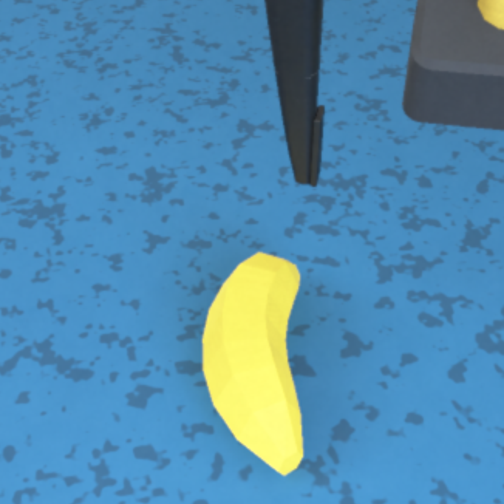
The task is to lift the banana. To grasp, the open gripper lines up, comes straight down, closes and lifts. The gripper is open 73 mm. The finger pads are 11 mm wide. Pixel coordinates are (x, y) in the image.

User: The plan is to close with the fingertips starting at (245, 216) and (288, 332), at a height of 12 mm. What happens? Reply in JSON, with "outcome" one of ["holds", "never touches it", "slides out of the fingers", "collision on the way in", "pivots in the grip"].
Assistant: {"outcome": "collision on the way in"}
